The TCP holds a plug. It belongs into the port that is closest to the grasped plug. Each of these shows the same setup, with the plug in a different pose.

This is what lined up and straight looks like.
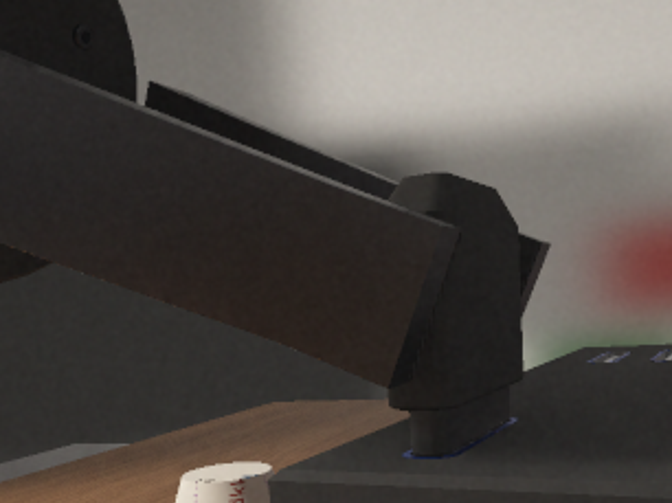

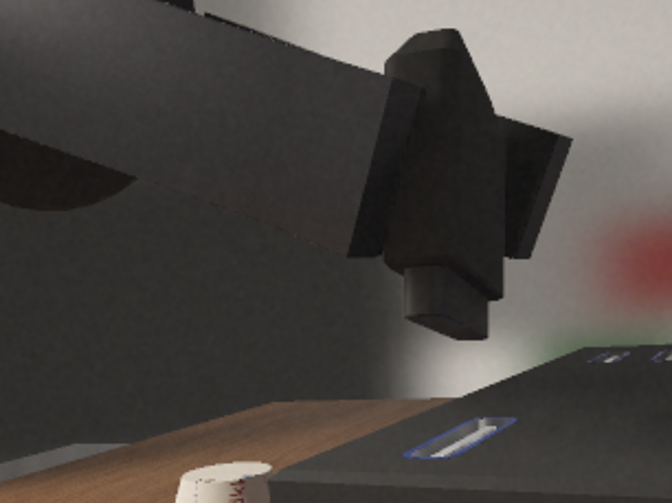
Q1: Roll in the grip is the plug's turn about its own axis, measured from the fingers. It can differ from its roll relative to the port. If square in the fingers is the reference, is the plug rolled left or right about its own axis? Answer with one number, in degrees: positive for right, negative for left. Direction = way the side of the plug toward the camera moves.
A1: 18
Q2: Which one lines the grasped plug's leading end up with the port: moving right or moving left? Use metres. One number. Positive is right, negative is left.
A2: 0.0015
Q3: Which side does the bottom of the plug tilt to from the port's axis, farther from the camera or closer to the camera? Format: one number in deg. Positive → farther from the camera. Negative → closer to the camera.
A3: -9
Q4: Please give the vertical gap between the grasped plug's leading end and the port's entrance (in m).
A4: 0.0180

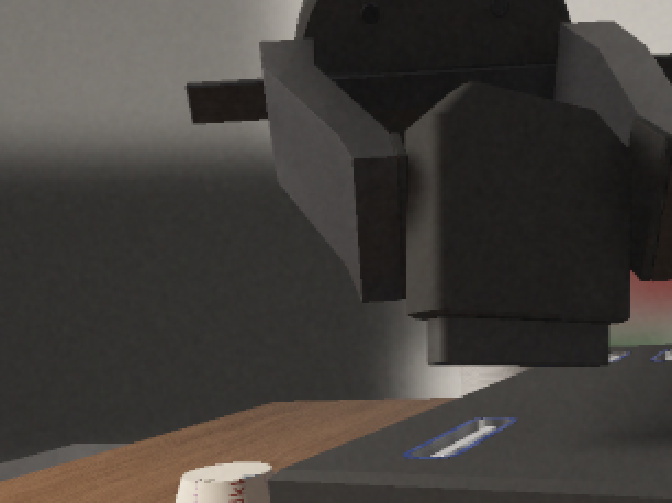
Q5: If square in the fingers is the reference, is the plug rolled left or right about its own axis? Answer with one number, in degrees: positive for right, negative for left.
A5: 27
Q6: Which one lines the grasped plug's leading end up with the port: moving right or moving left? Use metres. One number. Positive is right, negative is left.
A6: -0.0099
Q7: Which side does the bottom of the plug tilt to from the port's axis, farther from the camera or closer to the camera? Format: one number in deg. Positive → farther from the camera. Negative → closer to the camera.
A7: -7
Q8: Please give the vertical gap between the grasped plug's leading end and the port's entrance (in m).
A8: 0.0116

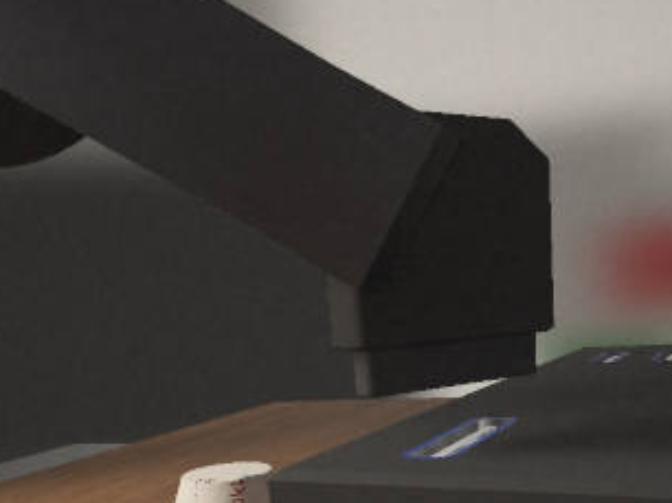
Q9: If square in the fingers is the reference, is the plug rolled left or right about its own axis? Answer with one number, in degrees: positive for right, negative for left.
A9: -32
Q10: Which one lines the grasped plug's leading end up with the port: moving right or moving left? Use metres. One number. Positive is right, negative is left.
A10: 0.0018
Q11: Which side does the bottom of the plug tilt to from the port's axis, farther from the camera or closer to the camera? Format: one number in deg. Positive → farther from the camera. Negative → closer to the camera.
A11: 0
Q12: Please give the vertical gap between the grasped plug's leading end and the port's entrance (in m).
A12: 0.0093

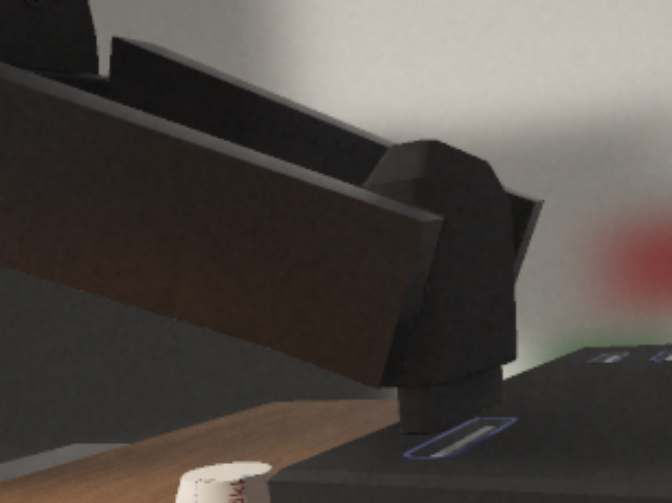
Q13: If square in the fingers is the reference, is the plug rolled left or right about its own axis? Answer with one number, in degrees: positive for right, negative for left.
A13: 0
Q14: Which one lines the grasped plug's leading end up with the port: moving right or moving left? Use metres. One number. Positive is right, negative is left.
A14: 0.0013
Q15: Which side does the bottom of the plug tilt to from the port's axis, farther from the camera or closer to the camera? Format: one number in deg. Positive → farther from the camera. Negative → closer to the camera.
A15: 0
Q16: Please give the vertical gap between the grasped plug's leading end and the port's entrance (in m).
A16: 0.0040

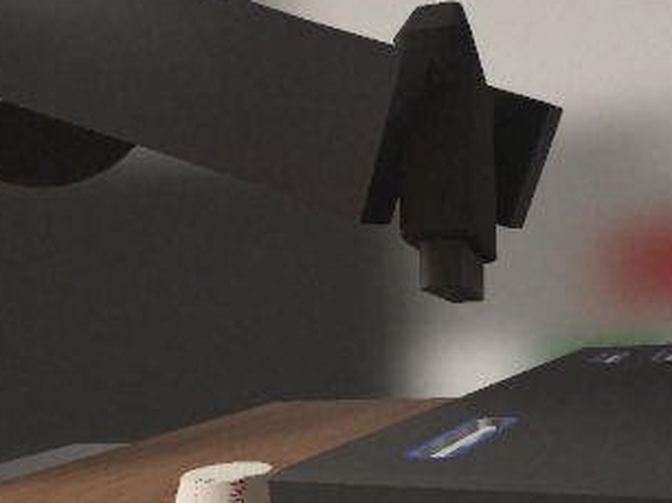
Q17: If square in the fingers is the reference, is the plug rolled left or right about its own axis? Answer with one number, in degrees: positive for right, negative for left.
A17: 21
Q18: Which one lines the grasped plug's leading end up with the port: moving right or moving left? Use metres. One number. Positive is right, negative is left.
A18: 0.0004
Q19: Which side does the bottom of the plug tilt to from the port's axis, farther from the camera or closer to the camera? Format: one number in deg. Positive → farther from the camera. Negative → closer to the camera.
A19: -4
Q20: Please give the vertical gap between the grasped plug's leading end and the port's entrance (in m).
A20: 0.0233

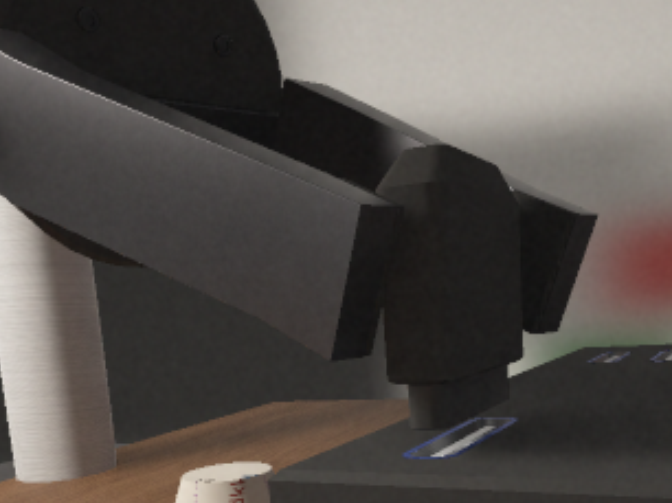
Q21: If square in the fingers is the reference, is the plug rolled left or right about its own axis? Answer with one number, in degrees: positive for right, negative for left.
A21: 22
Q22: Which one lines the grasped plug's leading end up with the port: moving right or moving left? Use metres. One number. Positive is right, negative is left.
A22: 0.0000
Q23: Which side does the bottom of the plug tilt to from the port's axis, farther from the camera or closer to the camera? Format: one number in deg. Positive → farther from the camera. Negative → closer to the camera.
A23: 0
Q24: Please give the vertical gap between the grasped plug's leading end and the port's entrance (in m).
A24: 0.0040
